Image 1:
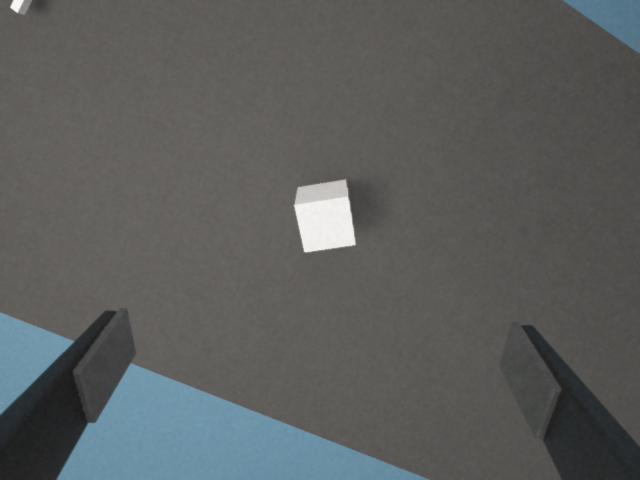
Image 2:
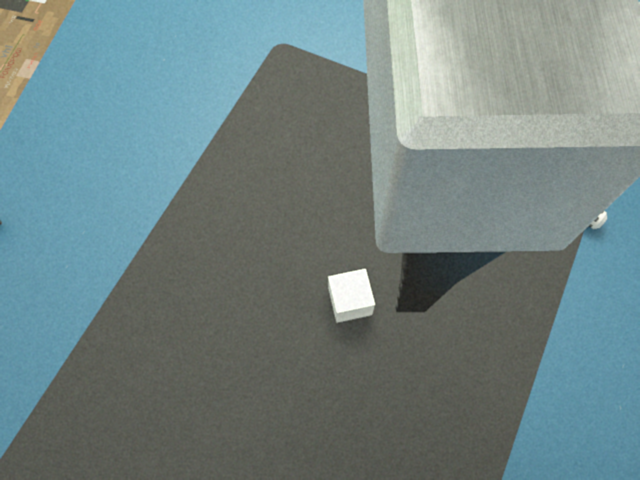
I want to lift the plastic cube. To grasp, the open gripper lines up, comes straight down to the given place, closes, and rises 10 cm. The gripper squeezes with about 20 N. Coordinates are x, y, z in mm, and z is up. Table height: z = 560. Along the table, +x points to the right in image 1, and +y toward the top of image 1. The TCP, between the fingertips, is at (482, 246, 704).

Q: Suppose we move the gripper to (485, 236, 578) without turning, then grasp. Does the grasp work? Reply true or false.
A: true

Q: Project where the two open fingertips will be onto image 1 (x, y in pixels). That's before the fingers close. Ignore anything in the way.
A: (241, 194) and (418, 200)

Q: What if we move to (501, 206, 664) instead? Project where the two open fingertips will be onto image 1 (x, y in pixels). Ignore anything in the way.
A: (247, 350) and (496, 359)

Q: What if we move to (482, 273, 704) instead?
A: (109, 231) and (527, 245)

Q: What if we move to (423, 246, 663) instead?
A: (9, 252) and (284, 261)

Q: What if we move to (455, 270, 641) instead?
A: (118, 164) and (376, 173)
